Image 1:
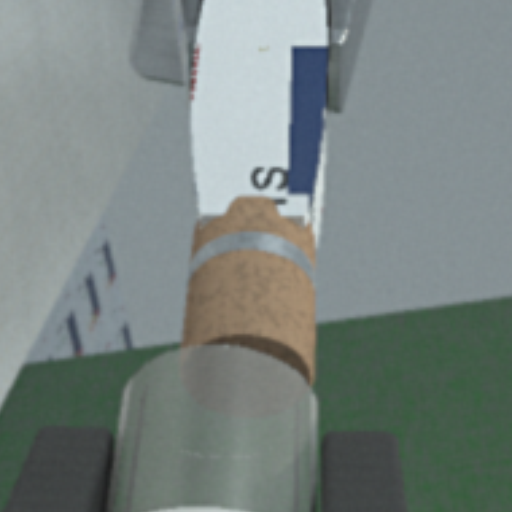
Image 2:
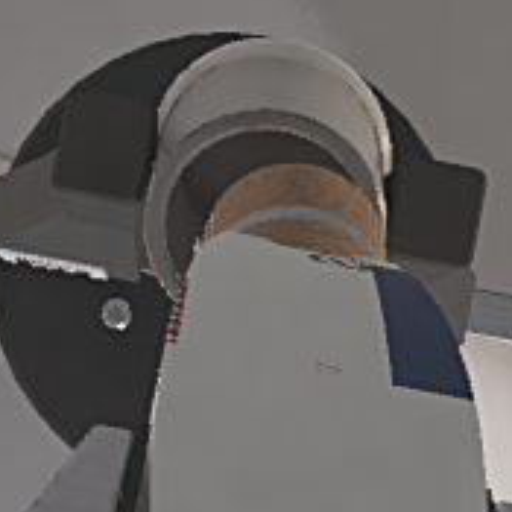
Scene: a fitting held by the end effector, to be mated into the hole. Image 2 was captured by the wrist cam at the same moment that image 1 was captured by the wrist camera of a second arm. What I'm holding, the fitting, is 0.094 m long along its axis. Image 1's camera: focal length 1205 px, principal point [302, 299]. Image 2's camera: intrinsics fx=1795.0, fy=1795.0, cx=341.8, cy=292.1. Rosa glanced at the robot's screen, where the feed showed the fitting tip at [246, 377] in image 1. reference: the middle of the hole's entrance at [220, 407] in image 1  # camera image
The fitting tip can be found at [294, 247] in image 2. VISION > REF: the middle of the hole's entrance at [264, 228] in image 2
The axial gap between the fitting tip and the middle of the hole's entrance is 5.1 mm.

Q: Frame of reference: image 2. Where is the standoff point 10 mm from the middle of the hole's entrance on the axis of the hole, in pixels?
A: [262, 261]
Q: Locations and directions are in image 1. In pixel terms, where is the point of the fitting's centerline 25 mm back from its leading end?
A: [254, 244]
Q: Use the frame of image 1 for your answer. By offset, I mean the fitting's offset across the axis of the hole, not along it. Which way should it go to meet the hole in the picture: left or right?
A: Left
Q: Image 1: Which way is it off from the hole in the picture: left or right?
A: Right
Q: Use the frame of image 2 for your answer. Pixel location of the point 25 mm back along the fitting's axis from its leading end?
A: [291, 342]
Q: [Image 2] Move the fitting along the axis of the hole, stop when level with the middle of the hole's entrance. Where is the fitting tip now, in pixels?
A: [294, 231]
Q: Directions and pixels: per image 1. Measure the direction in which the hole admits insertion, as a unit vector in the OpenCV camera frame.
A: [-0.01, 0.72, -0.69]
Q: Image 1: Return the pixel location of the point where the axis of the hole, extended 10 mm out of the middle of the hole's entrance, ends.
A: [225, 347]
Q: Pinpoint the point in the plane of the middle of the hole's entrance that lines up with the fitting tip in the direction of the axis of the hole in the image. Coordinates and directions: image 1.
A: [244, 408]
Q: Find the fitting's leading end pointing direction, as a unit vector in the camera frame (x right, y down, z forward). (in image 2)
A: [-0.02, -0.34, 0.94]
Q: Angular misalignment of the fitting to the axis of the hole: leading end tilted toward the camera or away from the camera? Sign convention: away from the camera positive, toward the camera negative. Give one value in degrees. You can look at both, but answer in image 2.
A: 0
